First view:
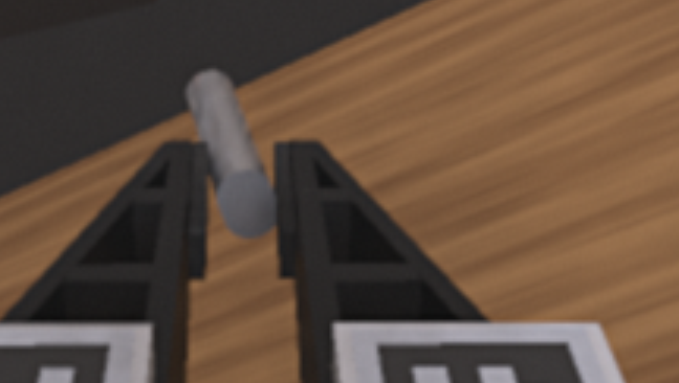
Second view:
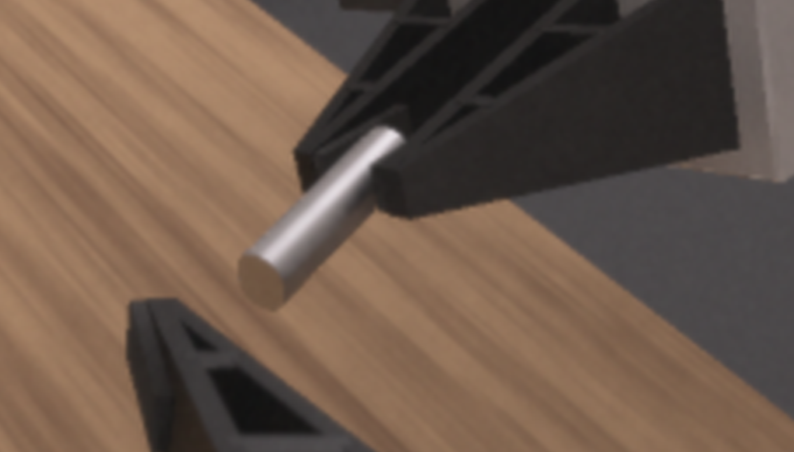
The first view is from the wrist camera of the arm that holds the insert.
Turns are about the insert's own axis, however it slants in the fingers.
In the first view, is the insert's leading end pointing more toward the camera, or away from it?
away

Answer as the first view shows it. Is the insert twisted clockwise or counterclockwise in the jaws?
counterclockwise

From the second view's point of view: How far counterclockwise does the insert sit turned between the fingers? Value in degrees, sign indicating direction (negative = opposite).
-18.5
